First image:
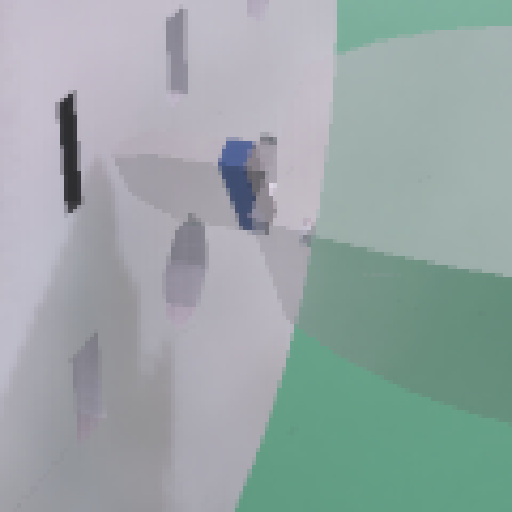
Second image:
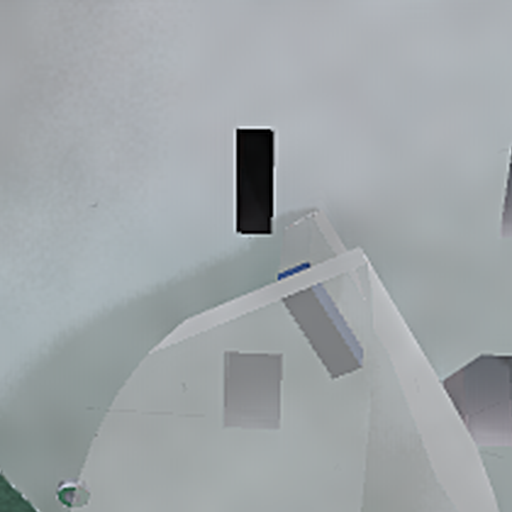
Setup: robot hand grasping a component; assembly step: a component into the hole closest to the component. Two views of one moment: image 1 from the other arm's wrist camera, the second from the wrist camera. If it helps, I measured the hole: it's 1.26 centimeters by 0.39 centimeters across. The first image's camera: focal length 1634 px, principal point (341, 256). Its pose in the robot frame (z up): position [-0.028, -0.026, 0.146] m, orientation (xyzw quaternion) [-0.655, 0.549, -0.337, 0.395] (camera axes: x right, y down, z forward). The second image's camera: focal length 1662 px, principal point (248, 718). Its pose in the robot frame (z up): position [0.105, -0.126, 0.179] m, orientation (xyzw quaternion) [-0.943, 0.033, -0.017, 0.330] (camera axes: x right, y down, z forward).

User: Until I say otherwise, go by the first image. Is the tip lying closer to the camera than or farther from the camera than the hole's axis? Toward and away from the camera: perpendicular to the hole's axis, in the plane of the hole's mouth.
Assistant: farther
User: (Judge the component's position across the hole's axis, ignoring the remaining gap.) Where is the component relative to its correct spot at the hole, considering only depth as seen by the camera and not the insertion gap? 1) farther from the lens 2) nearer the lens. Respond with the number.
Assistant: 1
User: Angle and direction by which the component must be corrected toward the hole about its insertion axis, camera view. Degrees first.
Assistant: 30° clockwise
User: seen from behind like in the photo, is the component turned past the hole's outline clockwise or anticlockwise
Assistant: anticlockwise
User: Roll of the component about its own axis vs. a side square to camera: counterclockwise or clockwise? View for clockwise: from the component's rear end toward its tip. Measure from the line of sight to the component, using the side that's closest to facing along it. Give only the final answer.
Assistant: clockwise
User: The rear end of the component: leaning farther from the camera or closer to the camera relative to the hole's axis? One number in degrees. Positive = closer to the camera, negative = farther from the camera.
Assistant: 2
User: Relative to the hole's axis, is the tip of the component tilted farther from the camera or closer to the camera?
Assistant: farther
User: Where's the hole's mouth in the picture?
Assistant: (70, 154)
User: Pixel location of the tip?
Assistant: (123, 167)
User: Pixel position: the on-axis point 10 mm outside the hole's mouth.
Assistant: (160, 166)
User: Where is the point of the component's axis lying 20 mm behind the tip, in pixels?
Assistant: (298, 194)
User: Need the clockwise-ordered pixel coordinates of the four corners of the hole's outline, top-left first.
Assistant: (57, 103), (74, 90), (82, 201), (66, 217)
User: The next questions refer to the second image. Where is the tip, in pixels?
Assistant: (328, 236)
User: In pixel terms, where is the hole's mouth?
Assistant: (254, 183)
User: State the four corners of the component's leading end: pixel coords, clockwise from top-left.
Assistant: (306, 215), (321, 208), (350, 257), (335, 263)
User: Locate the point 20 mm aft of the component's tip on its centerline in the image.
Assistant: (317, 357)
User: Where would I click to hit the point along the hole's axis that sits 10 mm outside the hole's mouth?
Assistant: (250, 240)
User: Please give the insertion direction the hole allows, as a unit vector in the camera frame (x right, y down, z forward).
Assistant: [0.05, -0.78, 0.62]
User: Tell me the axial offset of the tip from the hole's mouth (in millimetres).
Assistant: 2.2
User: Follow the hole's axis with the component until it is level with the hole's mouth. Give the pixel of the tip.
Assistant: (329, 224)
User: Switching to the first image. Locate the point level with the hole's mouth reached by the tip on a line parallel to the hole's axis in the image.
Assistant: (105, 165)
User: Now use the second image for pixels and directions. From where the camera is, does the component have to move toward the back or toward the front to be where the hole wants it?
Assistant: front
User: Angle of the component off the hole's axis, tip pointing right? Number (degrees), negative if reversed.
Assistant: 2
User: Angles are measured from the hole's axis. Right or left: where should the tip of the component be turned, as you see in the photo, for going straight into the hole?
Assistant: left
